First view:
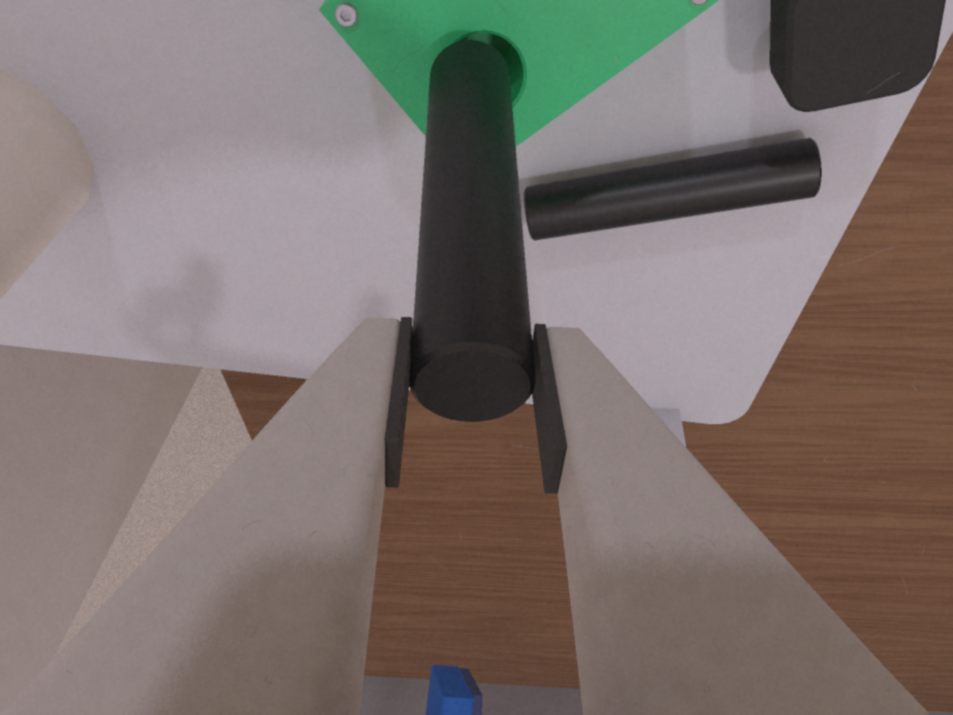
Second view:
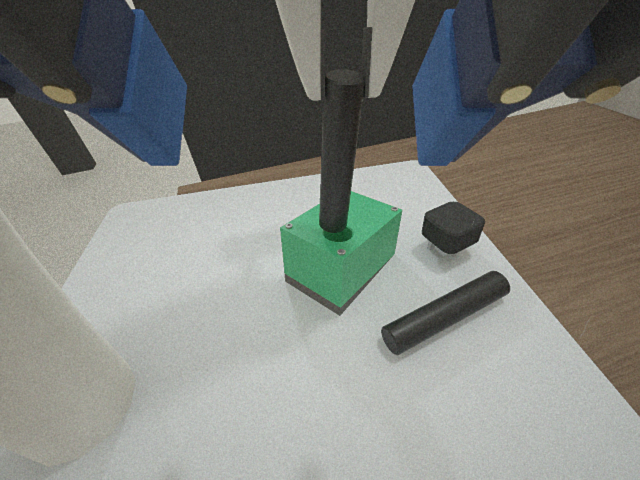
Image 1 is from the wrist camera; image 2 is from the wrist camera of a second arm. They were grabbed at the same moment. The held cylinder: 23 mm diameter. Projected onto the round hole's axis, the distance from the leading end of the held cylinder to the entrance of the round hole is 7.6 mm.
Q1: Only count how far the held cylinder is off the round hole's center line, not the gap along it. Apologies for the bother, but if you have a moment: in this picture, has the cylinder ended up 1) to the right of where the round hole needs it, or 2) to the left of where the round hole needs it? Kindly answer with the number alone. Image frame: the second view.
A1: 2

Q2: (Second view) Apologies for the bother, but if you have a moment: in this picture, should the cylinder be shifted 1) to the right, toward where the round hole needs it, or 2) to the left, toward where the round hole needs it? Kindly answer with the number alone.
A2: 1

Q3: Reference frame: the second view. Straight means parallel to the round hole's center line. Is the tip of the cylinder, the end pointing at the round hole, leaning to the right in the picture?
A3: No

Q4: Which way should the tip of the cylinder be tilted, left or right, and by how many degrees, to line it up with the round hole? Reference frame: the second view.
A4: Right, 2 degrees

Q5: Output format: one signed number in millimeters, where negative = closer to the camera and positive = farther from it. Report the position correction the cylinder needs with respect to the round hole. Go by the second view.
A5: -1

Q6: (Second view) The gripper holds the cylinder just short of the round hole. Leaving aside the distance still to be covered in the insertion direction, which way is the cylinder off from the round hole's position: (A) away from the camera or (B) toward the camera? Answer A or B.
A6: A

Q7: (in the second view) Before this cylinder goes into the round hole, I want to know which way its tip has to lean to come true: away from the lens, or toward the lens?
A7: Toward the lens

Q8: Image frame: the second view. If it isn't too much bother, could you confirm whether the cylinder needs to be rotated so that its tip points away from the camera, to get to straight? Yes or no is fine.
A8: No
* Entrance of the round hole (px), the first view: (483, 76)
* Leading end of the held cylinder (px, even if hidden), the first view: (469, 78)
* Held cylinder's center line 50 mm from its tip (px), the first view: (470, 181)
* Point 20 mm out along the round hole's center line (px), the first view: (484, 101)
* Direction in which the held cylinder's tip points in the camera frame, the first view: [-0.01, -0.76, 0.65]
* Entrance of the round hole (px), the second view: (338, 232)
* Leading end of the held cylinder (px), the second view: (332, 224)
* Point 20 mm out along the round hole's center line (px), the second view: (338, 211)
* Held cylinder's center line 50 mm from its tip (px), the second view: (337, 171)
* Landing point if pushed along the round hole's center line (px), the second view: (332, 231)
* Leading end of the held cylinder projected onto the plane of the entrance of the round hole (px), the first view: (469, 69)
